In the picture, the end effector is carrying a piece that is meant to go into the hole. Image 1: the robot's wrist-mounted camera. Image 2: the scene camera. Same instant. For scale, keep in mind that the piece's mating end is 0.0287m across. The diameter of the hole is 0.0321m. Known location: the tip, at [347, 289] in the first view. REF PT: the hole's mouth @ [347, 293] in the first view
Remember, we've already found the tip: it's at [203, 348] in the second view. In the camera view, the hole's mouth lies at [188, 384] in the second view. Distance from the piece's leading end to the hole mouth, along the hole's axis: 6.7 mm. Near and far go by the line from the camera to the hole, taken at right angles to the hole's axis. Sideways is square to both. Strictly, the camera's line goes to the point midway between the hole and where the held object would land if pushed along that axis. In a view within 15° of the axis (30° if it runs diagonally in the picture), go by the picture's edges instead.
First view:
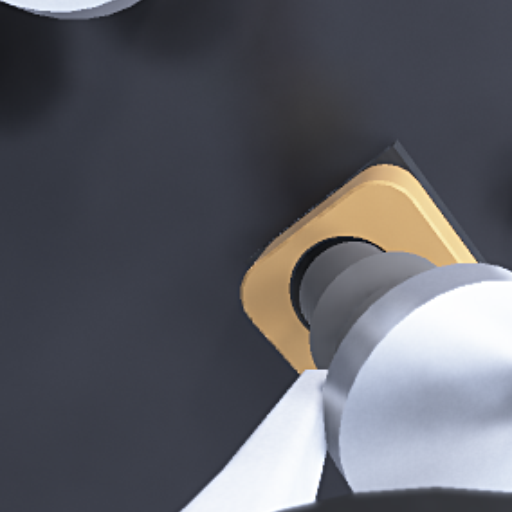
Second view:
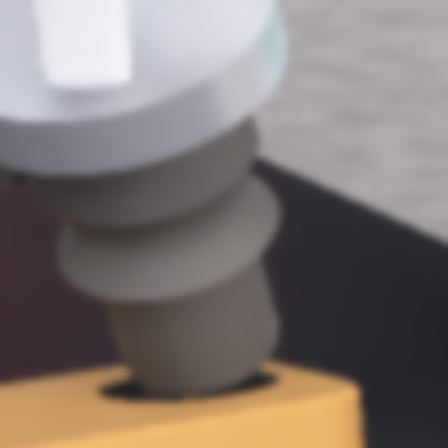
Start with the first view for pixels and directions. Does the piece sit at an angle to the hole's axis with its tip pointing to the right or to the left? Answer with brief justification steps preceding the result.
Tip at [347, 289]
50 mm back along its center line: [428, 370]
If it were straight, that would be at [321, 363]
The difference has a component of 105.1 px to the right
At about 4.55 px/mm, that's 105.1 / 4.55 = 23.1 mm
Its tail end leans asin(23.1 / 50) = 28° that way, so its tip points to the left
Answer: left
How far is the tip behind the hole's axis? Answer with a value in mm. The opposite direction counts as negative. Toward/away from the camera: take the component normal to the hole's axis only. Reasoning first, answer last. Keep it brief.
The first view: tip at [347, 289], hole at [347, 293]
The second view: tip at [203, 348], hole at [188, 384]
Let g be the gap along the axis, d the offset away from the first view's camera, and s the offset to the right in the first view
s ≈ -0.5 mm
In the first view it looks -1.0 mm out along the axis: 0.34 g + 0.94 d = -1.0
In the second view it looks 6.3 mm out along the axis: 0.98 g + 0.09 d - 0.15 s = 6.3
Solving: g = 6.7 mm, d = -3.5 mm
Answer: -3.5
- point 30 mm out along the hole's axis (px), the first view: [334, 331]
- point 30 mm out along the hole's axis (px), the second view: [174, 221]
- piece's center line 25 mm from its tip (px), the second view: [169, 237]
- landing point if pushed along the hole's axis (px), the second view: [206, 384]
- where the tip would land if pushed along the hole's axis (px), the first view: [350, 282]
